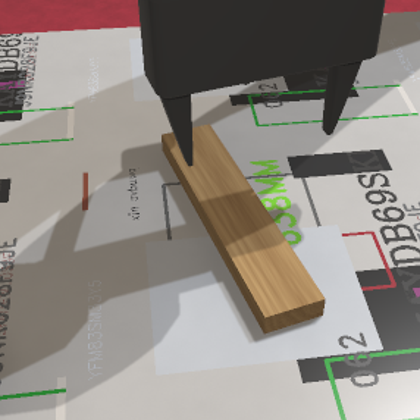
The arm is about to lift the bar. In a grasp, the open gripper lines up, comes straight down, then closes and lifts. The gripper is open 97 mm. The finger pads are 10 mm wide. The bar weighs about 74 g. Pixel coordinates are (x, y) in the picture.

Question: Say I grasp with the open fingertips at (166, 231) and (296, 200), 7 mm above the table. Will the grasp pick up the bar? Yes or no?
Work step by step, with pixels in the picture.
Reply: Way in: clear.
The fingers overlap it by 8 mm from their tips.
Width at the pads: 39 mm
Once gripped, the pads press on it head-on.
Weight: about 74 g
Center of mass: (233, 215), 0 mm horizontally from the middle of where it's gripped
The pads can hold that.
Answer: Yes
